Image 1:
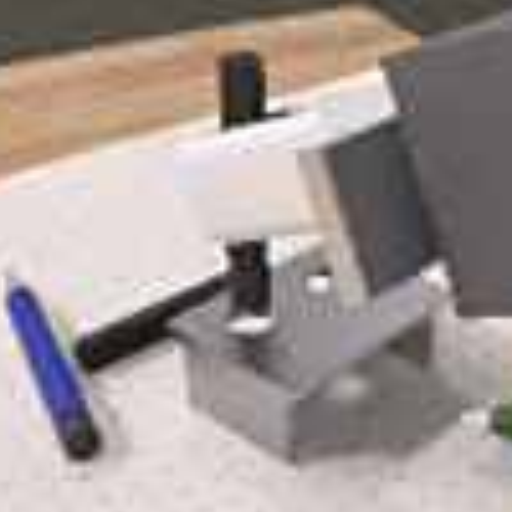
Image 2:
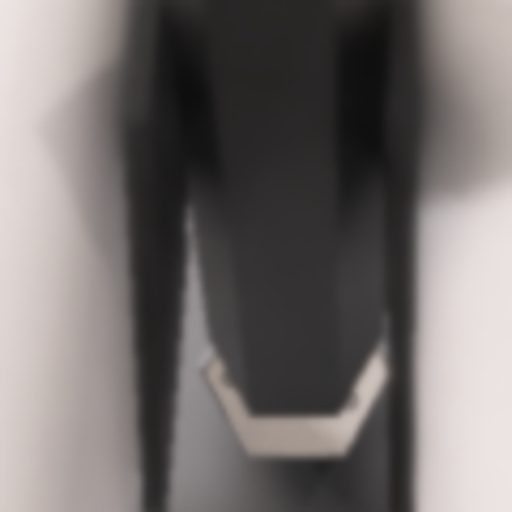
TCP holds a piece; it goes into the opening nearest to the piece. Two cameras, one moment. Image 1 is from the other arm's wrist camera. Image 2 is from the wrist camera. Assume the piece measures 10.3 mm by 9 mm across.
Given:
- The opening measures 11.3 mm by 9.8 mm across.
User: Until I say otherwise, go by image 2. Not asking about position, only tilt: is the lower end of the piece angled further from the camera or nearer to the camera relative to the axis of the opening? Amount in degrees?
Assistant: 0°
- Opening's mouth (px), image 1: (250, 319)
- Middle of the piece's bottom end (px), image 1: (249, 303)
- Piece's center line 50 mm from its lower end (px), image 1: (242, 104)
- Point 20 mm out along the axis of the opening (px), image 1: (247, 245)
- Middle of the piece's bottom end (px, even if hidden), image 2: (296, 340)
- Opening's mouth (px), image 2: (296, 365)
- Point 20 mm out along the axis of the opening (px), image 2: (288, 243)
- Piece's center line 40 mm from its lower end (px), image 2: (279, 47)
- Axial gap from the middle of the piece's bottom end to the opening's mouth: 4.3 mm
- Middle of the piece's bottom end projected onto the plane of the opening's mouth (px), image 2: (297, 364)
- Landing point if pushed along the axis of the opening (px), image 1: (250, 319)
